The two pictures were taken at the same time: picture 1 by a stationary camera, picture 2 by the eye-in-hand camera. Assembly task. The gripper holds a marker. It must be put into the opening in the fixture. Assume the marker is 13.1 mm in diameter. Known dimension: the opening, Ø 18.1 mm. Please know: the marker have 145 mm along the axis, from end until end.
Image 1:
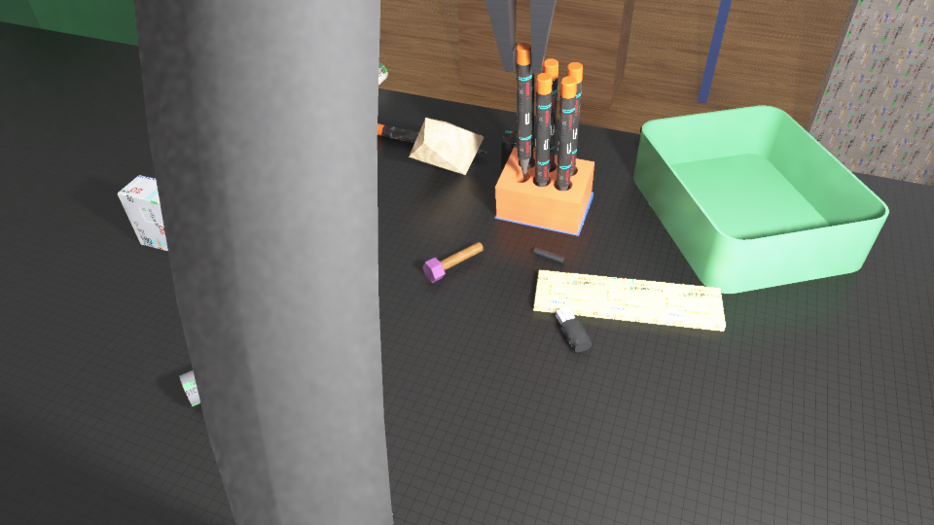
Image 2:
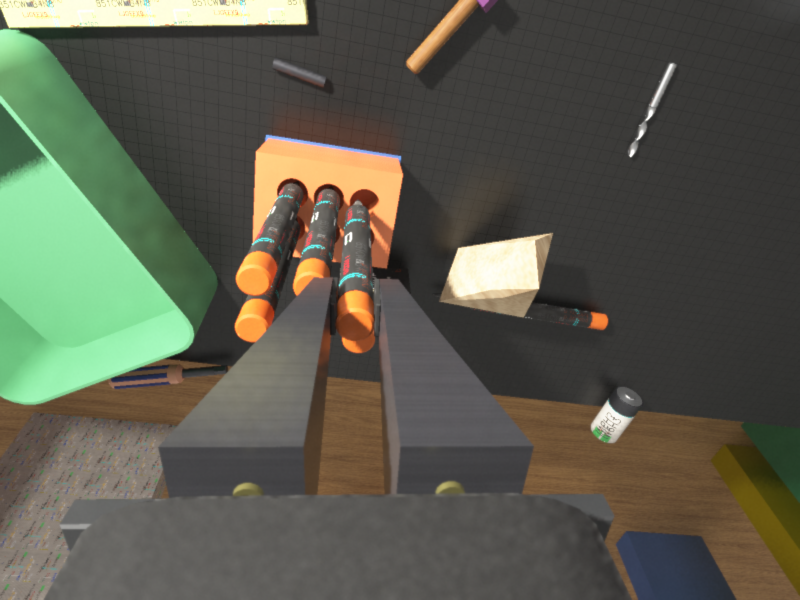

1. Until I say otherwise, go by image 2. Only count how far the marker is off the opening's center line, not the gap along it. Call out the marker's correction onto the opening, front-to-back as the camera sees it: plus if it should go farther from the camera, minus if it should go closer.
+2.1 mm
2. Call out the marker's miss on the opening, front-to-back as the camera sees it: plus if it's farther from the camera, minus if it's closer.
-2.1 mm
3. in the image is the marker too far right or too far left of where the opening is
too far left
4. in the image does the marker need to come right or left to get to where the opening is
right
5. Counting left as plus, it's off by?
3.8 mm
